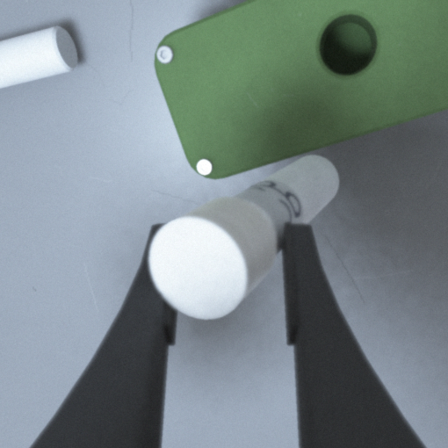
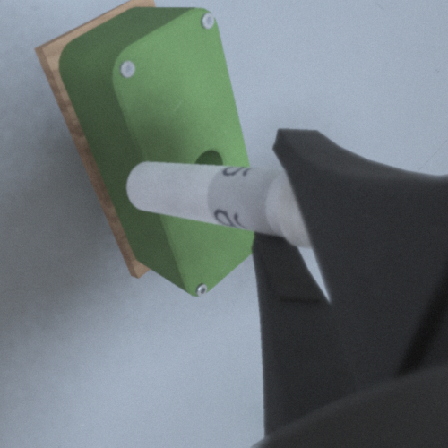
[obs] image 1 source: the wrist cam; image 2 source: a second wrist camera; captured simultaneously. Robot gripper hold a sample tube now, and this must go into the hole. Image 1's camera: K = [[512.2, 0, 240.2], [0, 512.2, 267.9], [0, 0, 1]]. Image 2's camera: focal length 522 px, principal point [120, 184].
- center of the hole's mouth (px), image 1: [348, 45]
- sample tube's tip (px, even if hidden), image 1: [314, 180]
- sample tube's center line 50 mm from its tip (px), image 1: [250, 228]
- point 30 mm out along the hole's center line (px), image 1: [349, 40]
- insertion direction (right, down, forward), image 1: [0.18, -0.36, 0.91]
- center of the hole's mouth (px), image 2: [209, 171]
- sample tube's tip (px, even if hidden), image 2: [145, 185]
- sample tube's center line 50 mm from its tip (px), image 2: [270, 201]
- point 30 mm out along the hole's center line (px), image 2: [275, 195]
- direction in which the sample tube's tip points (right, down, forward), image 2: [-0.54, -0.07, 0.84]
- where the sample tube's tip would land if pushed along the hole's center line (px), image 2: [127, 178]
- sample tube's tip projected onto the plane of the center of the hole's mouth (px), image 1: [315, 174]

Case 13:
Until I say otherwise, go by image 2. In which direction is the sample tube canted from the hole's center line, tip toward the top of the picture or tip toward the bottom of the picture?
down

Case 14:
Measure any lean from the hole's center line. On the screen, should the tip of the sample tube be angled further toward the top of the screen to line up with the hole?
Yes

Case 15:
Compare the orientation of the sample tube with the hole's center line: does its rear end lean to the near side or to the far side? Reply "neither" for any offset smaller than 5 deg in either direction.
near side

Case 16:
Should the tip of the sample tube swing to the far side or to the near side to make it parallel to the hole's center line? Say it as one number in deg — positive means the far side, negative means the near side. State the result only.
-6.7

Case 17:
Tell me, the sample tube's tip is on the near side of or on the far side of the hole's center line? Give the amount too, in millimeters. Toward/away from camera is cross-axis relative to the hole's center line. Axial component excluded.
near side, 35 mm
